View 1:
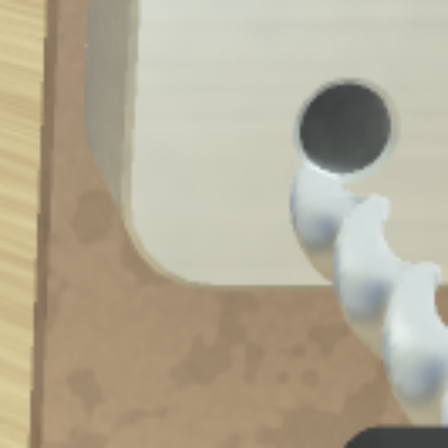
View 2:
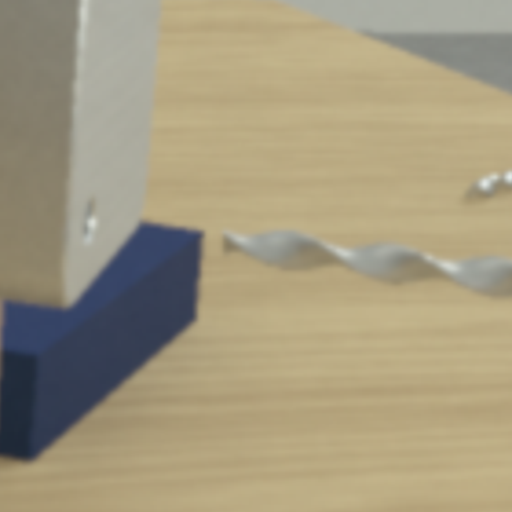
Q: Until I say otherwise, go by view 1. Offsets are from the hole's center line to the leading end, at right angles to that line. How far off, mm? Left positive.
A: 4 mm
